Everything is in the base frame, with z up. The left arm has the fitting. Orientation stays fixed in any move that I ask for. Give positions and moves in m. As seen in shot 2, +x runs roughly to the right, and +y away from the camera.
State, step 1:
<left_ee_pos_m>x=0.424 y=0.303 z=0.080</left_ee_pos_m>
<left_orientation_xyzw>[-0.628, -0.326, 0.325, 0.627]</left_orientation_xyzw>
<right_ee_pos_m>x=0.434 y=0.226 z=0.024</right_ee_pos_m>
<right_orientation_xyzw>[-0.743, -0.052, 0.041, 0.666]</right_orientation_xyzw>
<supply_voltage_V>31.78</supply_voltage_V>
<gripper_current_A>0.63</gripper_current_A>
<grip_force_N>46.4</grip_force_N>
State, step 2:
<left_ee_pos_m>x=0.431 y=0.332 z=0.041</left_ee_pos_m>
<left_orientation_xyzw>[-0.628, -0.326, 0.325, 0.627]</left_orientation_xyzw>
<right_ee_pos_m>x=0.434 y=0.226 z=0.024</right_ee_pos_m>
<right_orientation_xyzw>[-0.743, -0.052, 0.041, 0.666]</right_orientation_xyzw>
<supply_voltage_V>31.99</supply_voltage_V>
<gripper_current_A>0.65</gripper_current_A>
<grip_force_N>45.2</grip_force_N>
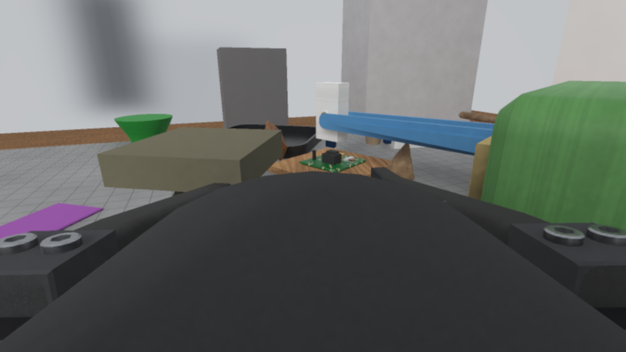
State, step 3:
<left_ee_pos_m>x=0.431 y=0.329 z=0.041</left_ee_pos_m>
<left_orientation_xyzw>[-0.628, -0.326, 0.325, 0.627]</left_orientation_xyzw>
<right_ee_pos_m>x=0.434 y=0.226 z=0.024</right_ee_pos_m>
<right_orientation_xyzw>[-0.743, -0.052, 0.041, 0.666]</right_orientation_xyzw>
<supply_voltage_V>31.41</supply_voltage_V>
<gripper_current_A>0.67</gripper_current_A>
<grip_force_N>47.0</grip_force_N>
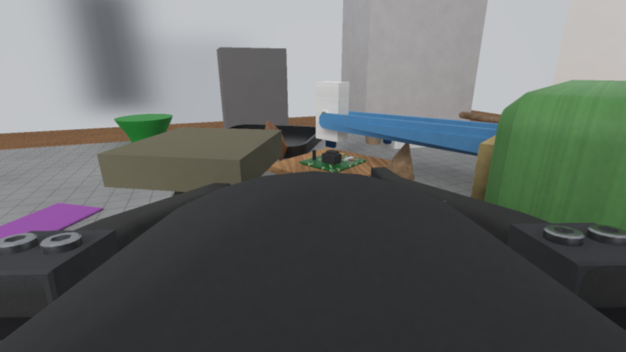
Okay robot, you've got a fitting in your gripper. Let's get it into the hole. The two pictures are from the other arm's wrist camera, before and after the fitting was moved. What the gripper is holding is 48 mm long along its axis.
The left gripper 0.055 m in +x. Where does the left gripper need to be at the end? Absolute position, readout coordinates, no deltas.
x=0.486 y=0.329 z=0.041
